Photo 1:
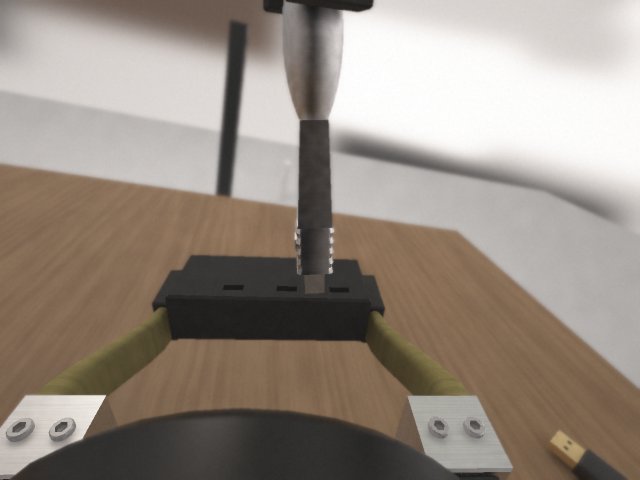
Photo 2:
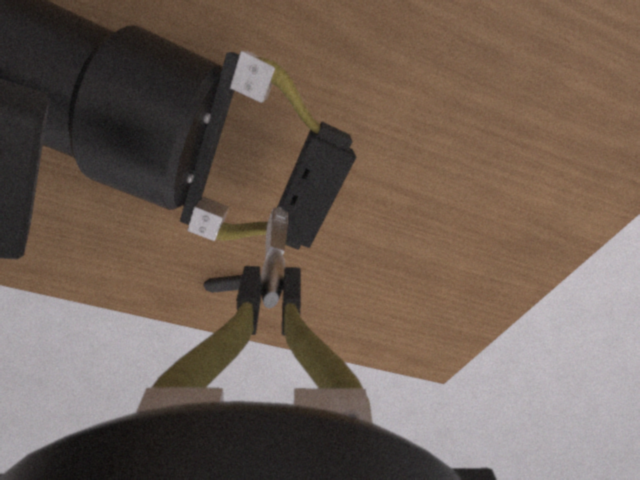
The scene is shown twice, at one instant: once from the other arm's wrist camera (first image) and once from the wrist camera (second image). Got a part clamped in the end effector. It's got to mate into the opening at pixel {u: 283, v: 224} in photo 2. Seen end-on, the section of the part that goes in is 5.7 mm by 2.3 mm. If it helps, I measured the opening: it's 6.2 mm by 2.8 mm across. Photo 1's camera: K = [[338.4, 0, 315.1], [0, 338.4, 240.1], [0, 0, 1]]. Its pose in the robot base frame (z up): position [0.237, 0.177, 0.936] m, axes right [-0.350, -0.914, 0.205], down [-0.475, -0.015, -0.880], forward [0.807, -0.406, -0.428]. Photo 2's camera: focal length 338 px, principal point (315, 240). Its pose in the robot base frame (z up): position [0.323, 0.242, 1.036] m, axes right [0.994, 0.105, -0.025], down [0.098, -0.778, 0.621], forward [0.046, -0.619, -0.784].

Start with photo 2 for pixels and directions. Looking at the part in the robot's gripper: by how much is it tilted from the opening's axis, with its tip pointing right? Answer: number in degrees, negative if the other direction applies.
-1

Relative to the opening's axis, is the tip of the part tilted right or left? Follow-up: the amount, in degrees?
1° left

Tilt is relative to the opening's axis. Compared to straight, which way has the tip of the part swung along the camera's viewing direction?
Away from the camera

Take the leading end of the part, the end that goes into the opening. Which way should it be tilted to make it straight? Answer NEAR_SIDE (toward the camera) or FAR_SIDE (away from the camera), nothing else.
NEAR_SIDE

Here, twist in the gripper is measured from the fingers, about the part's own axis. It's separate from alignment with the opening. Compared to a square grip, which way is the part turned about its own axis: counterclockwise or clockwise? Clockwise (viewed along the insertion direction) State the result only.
clockwise

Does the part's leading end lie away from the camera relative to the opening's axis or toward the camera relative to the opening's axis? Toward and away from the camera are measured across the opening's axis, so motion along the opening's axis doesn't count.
toward
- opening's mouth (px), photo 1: (339, 289)
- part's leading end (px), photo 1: (314, 291)
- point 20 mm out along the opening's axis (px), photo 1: (345, 231)
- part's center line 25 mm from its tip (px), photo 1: (314, 211)
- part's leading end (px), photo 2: (278, 211)
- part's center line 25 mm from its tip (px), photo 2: (276, 231)
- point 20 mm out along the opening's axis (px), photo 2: (281, 242)
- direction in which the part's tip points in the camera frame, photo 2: [-0.06, -0.46, 0.89]
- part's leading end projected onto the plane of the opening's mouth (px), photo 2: (278, 209)
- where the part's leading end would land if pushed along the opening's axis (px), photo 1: (313, 300)
